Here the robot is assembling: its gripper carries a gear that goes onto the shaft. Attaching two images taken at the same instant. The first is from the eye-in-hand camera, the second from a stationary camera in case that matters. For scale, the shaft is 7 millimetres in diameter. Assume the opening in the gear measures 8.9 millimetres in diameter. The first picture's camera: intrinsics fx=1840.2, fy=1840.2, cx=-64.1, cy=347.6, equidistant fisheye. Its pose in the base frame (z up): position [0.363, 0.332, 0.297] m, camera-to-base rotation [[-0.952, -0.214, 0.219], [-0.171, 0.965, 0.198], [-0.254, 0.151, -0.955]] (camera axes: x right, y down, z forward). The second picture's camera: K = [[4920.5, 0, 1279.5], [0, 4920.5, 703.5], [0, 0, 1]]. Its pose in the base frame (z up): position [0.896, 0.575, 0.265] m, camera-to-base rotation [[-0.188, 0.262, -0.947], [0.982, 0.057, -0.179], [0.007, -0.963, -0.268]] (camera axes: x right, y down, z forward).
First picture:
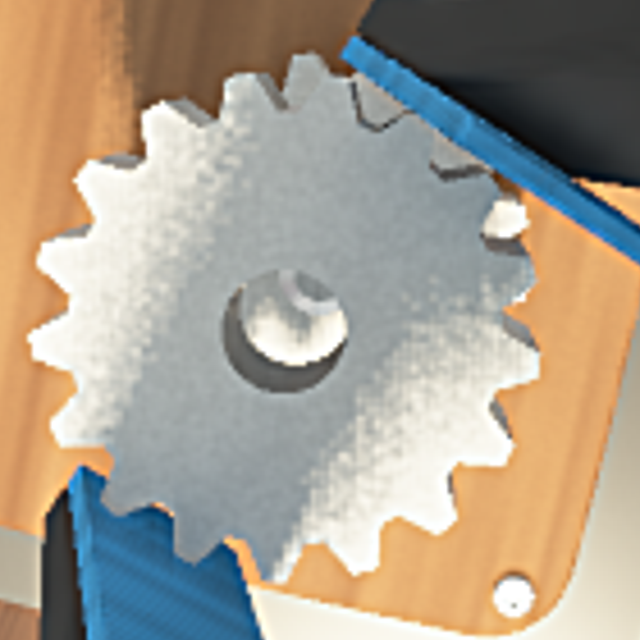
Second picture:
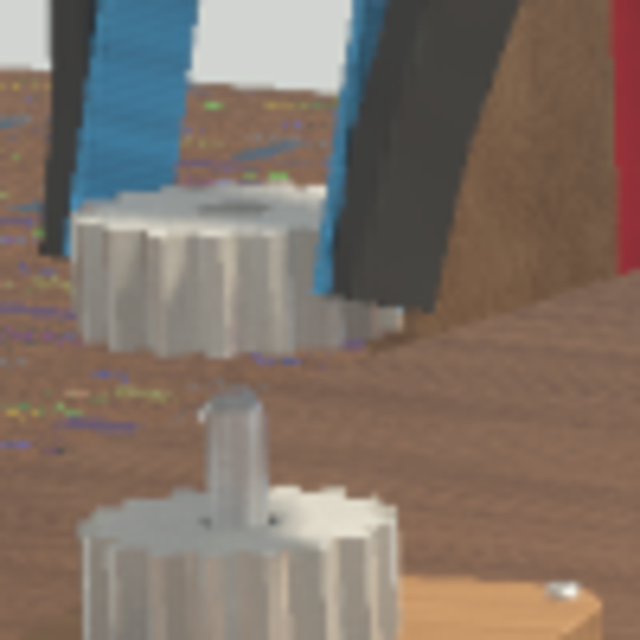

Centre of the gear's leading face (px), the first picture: (295, 307)
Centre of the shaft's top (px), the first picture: (320, 275)
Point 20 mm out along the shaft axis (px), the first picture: (306, 306)
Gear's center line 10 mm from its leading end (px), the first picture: (287, 324)
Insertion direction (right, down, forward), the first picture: [0.25, -0.15, 0.96]
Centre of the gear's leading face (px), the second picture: (239, 326)
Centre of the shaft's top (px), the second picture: (232, 396)
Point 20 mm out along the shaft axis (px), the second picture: (223, 226)
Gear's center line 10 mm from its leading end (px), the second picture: (235, 241)
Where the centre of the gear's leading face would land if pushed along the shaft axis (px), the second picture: (243, 398)
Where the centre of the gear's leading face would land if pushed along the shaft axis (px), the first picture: (302, 293)
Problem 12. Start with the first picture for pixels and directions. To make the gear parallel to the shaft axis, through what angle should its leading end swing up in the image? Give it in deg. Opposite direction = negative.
0
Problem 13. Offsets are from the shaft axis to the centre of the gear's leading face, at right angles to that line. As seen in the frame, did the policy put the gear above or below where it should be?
Below
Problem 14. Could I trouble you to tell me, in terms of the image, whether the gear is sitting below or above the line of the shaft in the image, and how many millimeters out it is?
Below, 1.6 mm
